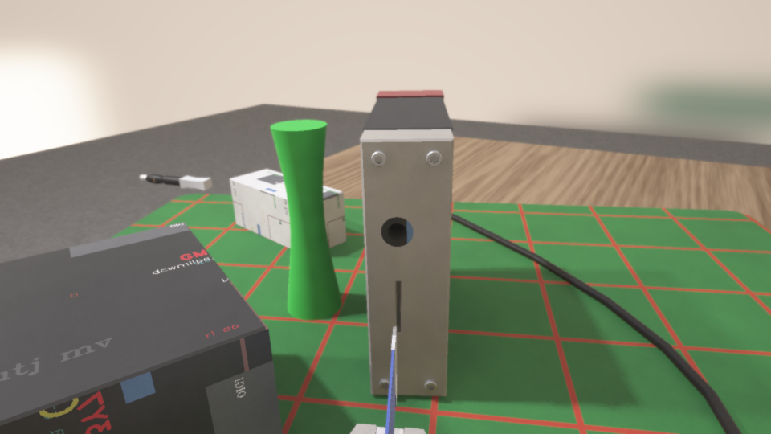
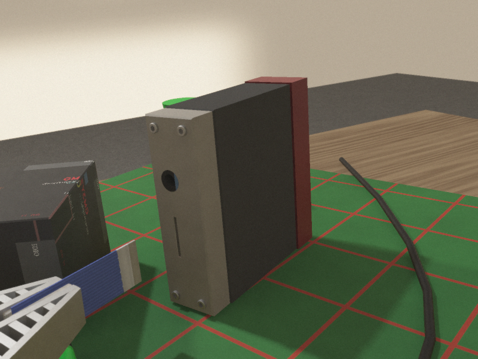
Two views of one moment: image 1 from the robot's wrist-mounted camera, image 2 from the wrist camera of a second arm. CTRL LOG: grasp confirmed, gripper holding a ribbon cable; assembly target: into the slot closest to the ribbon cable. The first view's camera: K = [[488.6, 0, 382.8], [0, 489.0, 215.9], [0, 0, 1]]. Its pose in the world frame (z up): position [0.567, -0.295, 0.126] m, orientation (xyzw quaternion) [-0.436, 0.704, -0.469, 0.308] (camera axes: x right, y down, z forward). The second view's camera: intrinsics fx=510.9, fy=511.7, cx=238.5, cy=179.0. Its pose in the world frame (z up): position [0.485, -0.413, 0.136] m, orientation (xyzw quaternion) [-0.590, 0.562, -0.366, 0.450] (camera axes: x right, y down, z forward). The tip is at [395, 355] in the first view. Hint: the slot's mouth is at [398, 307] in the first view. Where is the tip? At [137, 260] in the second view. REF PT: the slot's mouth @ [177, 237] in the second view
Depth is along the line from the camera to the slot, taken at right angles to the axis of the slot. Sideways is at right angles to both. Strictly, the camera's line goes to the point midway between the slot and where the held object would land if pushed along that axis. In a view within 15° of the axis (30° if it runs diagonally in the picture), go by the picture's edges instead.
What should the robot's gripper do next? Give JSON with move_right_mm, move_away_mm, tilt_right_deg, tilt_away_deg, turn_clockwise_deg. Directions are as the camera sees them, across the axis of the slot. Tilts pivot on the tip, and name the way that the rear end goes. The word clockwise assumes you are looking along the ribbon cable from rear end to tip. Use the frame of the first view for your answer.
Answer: {"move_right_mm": 0.0, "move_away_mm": 0.0, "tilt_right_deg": 0, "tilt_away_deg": 0, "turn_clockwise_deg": 0}
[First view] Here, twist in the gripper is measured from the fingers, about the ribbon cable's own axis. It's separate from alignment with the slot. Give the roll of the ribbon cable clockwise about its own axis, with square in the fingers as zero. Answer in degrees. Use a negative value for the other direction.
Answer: -4
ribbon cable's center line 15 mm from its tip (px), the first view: [392, 392]
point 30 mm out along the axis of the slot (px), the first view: [394, 368]
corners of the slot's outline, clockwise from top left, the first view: [395, 281], [400, 281], [400, 332], [396, 332]
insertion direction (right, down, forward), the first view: [0.06, -0.37, 0.93]
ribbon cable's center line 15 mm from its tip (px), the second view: [110, 277]
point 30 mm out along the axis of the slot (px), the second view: [128, 266]
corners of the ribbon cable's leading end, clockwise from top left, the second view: [133, 239], [135, 240], [141, 281], [140, 280]
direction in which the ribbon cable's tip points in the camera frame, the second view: [0.57, -0.31, 0.76]
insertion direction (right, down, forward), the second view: [0.57, -0.31, 0.76]
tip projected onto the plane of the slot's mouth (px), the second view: [177, 237]
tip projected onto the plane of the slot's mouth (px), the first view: [398, 307]
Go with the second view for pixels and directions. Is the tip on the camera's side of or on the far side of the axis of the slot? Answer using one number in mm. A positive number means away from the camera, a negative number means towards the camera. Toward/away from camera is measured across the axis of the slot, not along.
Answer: 0
